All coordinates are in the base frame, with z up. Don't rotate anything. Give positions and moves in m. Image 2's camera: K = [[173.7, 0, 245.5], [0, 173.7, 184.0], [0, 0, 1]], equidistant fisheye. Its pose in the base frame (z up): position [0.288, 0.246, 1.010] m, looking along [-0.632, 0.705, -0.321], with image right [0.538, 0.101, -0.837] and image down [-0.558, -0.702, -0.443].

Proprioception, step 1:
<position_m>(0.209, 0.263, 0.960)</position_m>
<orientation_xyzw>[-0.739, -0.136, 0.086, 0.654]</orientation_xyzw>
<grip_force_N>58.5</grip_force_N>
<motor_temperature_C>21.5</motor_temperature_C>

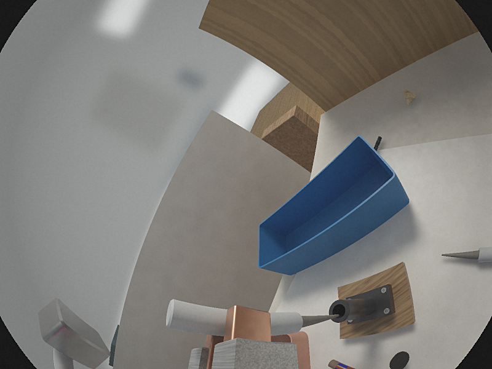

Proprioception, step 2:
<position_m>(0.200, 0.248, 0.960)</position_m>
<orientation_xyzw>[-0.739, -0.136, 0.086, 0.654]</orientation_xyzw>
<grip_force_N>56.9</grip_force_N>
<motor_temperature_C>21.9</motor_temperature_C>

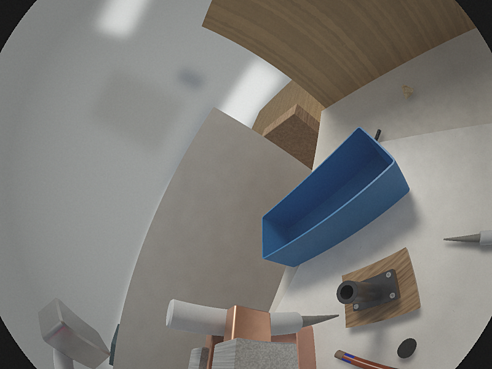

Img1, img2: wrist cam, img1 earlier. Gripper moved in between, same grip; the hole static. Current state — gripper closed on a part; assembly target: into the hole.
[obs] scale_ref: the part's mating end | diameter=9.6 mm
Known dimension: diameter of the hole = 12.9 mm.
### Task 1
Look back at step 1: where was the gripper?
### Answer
(0.209, 0.263, 0.960)
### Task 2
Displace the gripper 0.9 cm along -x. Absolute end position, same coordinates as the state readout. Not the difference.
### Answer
(0.191, 0.248, 0.960)
